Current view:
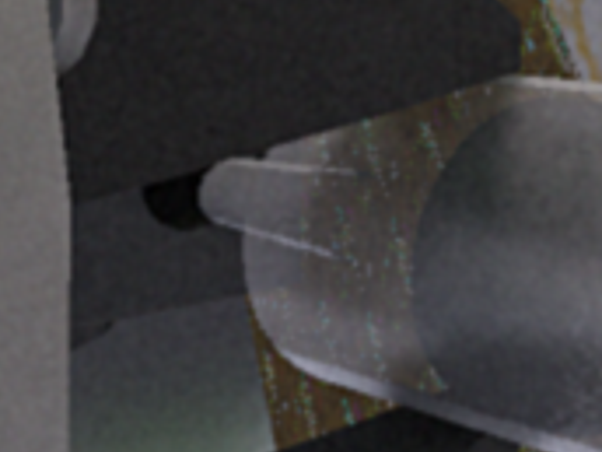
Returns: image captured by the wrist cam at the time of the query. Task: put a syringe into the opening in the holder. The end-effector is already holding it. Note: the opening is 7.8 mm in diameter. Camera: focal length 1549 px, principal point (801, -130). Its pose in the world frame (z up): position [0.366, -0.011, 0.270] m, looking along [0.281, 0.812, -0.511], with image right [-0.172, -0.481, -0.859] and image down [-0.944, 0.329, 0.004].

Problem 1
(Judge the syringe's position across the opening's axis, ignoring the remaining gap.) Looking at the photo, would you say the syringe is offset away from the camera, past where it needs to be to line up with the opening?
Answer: Yes
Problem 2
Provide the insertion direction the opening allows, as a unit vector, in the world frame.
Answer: [0.29, 0.90, 0.33]
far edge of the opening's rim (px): (240, 185)
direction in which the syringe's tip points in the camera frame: [-0.77, 0.03, 0.64]
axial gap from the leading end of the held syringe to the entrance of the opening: 2 mm
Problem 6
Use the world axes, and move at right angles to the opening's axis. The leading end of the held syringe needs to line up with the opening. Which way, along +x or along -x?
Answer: +x
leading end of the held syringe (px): (230, 191)
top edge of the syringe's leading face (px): (239, 159)
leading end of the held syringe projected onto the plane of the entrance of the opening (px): (217, 188)
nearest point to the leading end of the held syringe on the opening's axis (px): (206, 178)
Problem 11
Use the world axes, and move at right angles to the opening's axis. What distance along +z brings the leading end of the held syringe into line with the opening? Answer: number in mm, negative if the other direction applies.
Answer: 2
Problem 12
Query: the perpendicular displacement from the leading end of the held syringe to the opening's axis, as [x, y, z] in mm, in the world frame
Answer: [0.9, -0.9, 1.8]
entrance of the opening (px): (193, 175)
